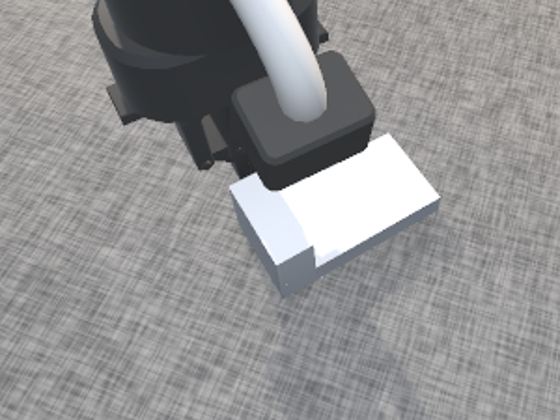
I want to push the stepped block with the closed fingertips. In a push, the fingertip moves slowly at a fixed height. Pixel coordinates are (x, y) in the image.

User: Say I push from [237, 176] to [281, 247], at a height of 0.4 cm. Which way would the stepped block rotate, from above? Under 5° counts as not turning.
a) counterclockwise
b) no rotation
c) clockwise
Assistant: a

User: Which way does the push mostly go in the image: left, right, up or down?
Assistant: down
